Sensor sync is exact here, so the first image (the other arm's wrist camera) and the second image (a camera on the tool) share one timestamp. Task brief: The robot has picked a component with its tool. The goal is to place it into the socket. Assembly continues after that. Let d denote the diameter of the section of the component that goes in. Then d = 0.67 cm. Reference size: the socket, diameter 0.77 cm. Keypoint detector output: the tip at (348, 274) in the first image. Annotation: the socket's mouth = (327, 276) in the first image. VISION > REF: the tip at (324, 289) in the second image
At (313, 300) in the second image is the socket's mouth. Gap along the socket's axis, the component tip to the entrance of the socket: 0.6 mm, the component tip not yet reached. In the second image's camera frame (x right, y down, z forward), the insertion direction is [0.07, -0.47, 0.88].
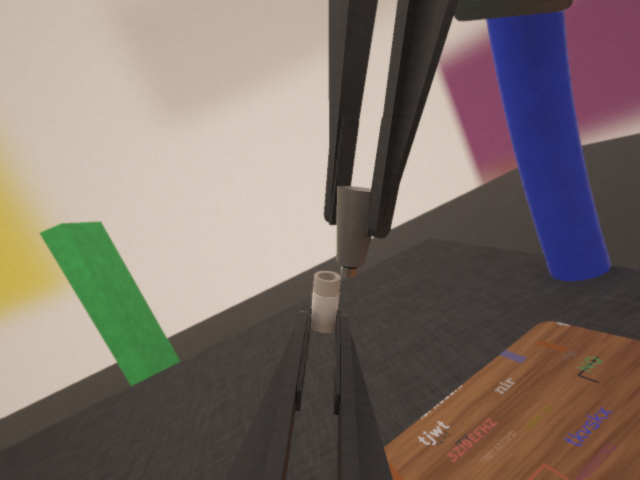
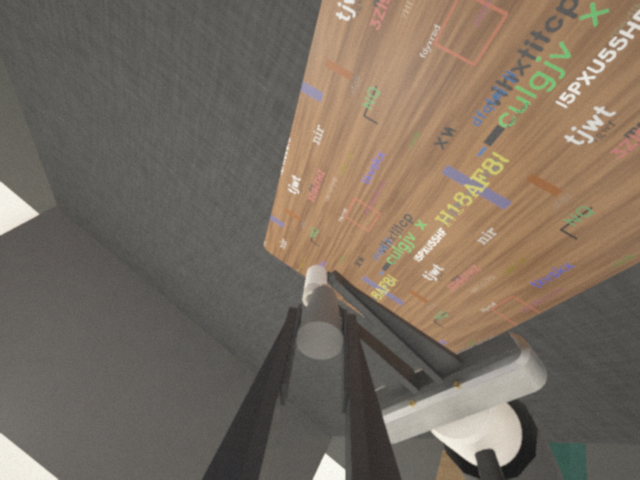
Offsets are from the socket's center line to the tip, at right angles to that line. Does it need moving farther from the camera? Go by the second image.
Yes.
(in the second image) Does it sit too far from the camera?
No.
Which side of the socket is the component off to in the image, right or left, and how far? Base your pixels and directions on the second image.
Right, 4.7 mm
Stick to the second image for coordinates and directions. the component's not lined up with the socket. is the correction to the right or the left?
to the left
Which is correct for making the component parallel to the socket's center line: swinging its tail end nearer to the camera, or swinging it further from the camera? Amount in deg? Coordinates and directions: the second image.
further, 3°
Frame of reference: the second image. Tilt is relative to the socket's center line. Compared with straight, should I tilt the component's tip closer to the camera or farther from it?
Closer to the camera.
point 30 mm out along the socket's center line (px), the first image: (333, 204)
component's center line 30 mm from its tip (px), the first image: (358, 203)
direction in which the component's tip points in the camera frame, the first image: [-0.10, 0.96, 0.26]
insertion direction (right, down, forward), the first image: [-0.07, 0.95, 0.31]
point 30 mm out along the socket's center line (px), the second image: (308, 345)
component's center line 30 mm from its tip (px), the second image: (320, 330)
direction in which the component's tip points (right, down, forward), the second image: [0.08, -0.42, 0.90]
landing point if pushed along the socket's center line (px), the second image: (324, 288)
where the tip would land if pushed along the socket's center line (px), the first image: (348, 276)
